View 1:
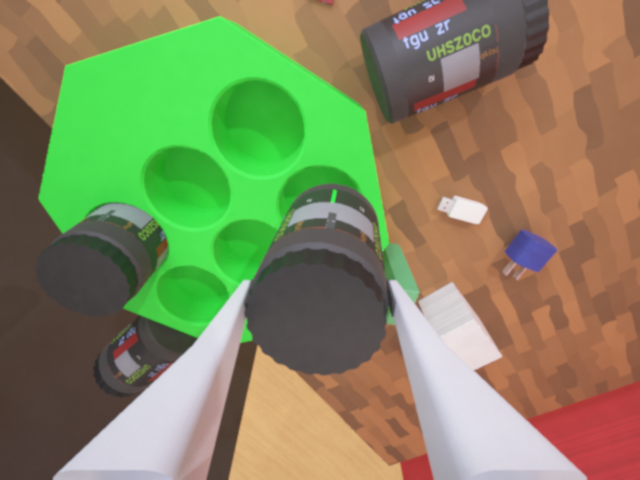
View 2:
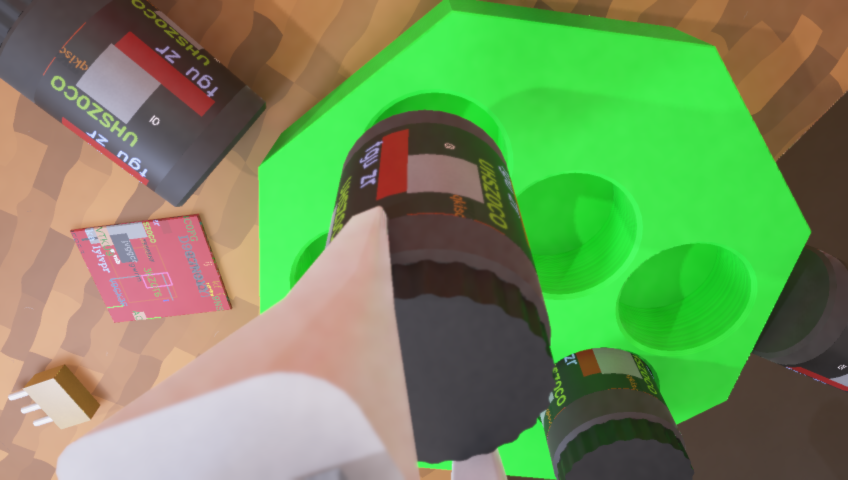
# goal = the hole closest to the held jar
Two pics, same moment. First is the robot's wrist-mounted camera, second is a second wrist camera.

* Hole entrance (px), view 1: [320, 208]
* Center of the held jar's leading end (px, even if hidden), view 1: [331, 227]
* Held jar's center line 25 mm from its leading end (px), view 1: [328, 245]
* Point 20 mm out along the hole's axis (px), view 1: [320, 219]
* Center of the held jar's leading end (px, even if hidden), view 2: [424, 186]
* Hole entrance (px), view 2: [434, 167]
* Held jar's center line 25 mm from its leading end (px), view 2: [426, 223]
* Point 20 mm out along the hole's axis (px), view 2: [435, 186]
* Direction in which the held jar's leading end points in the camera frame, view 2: [-0.01, -0.57, 0.82]
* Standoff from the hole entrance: 35.9 mm
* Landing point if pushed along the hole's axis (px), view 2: [424, 153]
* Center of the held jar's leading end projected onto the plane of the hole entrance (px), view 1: [330, 206]

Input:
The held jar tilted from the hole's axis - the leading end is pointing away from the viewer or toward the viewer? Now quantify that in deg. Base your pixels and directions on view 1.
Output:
2 degrees away

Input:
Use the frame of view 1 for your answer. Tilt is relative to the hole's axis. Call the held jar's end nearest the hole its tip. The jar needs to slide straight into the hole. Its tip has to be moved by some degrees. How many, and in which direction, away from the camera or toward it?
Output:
2 degrees, toward the camera.

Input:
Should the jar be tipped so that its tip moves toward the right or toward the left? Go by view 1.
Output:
Its tip should move toward the left.

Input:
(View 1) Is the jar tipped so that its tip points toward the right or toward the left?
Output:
Its tip points toward the right.

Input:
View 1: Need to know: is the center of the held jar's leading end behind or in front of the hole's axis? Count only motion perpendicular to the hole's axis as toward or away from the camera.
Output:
In front

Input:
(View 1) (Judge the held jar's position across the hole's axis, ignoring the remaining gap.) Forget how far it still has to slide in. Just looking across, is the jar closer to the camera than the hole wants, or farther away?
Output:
closer

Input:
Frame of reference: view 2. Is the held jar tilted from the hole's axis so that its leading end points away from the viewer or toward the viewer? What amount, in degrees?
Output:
6 degrees toward
